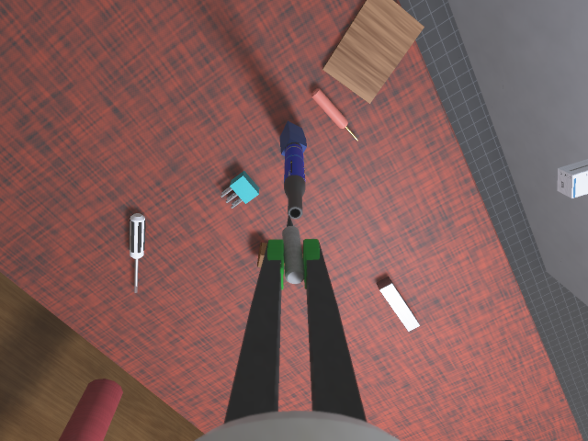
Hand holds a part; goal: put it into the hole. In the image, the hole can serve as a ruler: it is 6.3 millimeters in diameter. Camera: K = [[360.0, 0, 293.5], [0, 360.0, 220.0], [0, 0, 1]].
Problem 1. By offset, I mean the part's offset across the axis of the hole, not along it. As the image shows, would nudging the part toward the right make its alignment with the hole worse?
No

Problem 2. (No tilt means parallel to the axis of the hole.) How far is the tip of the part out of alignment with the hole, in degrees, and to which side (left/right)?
3 degrees, left
